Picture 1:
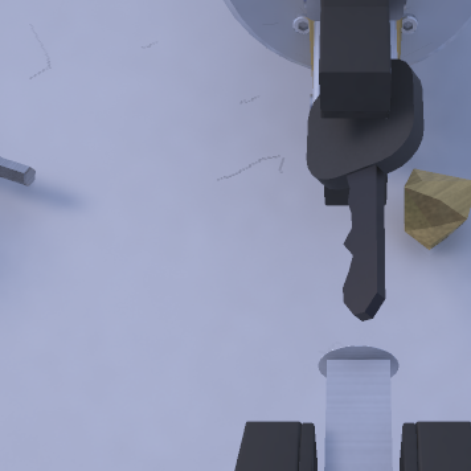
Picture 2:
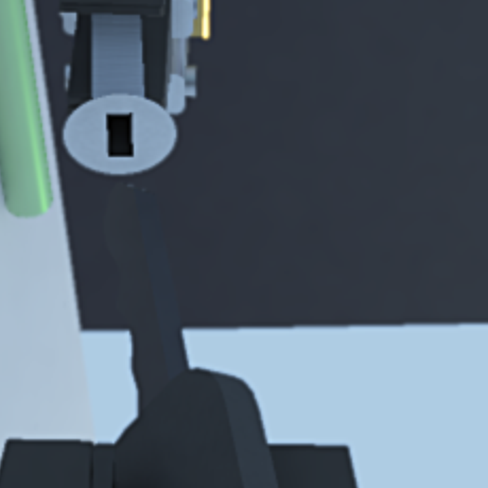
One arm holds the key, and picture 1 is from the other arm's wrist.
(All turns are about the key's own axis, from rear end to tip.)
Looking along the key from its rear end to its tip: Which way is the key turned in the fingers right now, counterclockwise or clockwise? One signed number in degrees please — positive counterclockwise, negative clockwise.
-31
